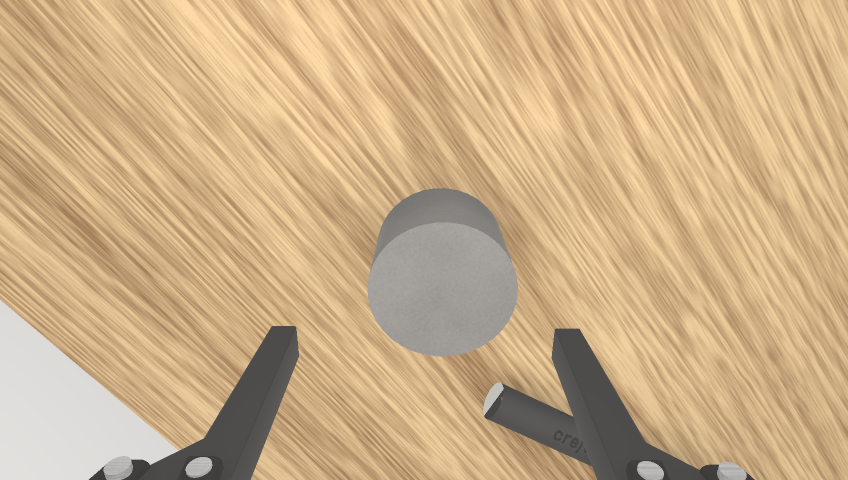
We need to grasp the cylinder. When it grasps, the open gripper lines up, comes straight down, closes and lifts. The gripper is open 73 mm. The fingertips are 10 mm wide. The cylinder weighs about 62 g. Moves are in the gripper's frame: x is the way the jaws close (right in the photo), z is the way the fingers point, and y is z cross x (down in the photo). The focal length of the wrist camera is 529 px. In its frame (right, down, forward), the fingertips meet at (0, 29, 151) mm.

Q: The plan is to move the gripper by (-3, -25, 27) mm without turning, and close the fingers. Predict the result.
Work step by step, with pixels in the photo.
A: Open fingertips: (301, 227) and (533, 229)
Their height above the table: 33 mm
Way in: clear.
The fingers overlap it by 4 mm from their tips.
They meet a corner or a slope.
That's too steep for friction to hold.
Answer: It slips out as the fingers close.

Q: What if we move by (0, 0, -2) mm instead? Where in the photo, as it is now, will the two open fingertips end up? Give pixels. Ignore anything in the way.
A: (296, 346) and (554, 348)
